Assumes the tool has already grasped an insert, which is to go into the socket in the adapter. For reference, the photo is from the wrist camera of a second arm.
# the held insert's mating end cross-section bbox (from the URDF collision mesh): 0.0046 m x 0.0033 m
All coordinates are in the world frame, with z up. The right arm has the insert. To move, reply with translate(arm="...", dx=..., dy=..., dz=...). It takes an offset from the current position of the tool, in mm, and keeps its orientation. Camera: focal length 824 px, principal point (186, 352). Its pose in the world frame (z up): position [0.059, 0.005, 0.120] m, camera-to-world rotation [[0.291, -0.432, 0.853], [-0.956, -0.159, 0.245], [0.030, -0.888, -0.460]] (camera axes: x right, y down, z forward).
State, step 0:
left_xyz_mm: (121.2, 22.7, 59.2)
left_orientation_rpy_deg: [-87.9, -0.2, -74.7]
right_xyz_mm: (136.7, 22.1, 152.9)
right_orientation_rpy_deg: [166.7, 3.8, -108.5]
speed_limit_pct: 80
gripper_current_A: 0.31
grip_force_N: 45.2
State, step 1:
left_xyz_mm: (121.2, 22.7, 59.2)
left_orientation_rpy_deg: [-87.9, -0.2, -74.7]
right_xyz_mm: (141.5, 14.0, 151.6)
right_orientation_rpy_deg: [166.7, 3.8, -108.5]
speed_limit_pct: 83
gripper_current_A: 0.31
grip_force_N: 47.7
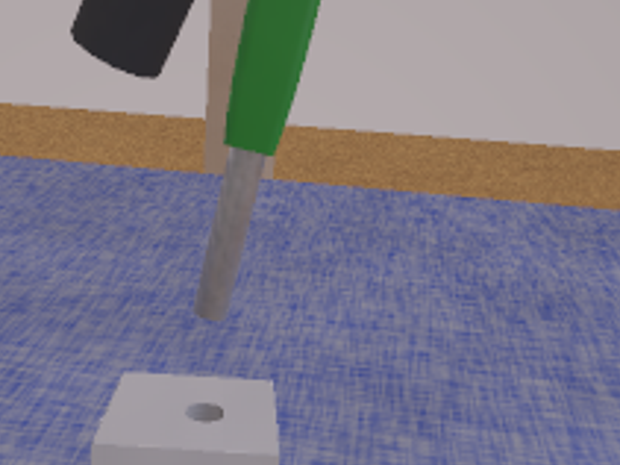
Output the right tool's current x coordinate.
141.5 mm
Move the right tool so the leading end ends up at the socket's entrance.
translate(arm="right", dx=-1.6, dy=-0.4, dz=-10.0)
